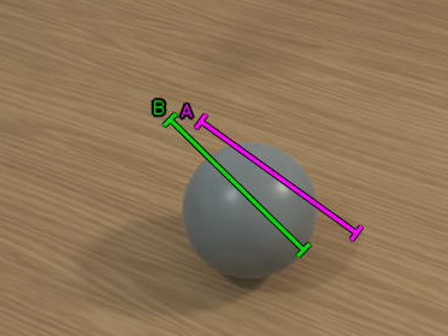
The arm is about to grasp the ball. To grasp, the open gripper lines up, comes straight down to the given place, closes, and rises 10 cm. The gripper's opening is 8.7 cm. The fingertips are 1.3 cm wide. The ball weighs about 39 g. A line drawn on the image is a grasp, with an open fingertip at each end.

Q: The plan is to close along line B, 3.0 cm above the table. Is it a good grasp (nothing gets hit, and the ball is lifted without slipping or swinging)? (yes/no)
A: yes
